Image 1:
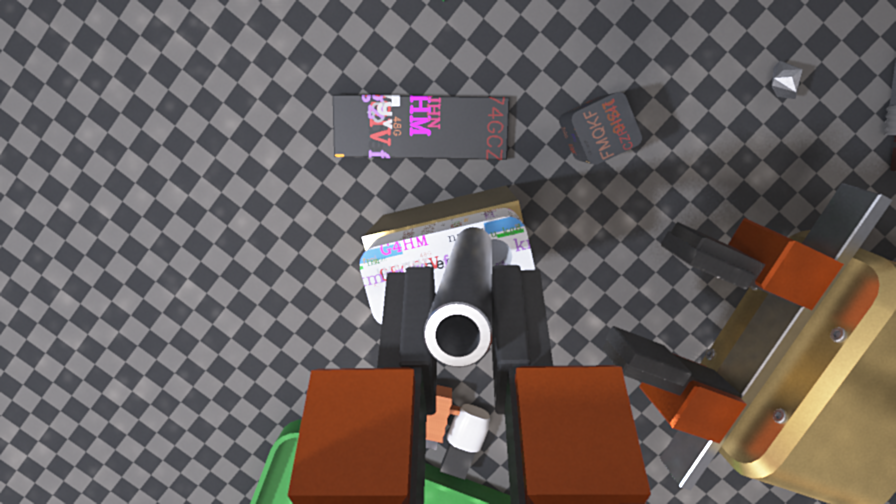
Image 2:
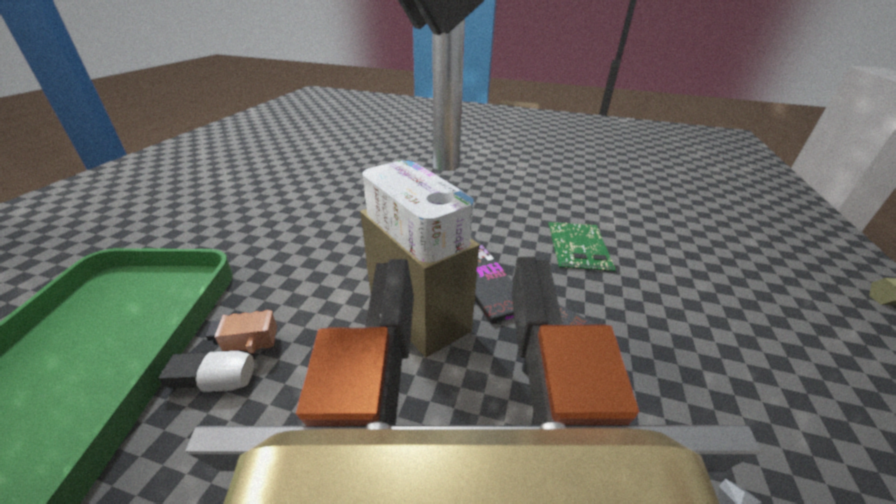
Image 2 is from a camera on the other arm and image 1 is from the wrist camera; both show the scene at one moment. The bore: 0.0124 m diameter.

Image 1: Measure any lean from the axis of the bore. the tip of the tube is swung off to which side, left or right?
right
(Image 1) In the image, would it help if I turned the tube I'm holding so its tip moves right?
No
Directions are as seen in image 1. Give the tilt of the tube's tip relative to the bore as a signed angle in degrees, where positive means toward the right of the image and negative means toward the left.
+3°
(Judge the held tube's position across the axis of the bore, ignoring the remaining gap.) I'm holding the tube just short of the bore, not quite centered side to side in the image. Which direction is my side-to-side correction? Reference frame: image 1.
Rightward.
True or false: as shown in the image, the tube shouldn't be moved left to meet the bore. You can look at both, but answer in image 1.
True
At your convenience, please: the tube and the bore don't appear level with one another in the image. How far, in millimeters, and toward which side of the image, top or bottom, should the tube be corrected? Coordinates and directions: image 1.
Toward the bottom, 6.3 mm
